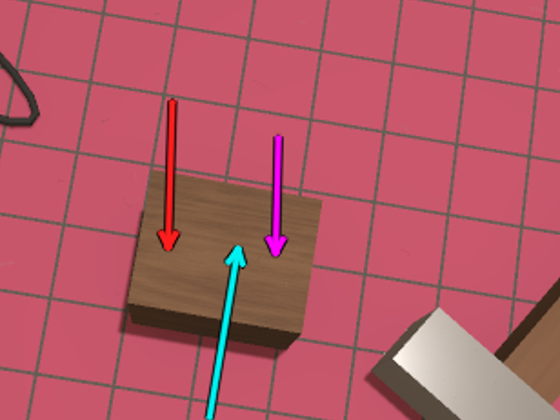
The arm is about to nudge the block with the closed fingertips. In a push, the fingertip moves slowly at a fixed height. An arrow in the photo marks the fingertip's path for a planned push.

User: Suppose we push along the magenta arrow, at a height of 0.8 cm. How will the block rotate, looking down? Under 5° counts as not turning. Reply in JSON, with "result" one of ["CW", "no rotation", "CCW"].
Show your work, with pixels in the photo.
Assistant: The push goes from (278, 137) to (275, 253).
In the photo, it goes mostly down.
The center of mass is at (222, 264). Projected to the push's height, it's at (221, 270).
The push's line passes right of the center of mass.
Pushing down, right of the center of mass, turns it clockwise.
Answer: {"result": "CW"}
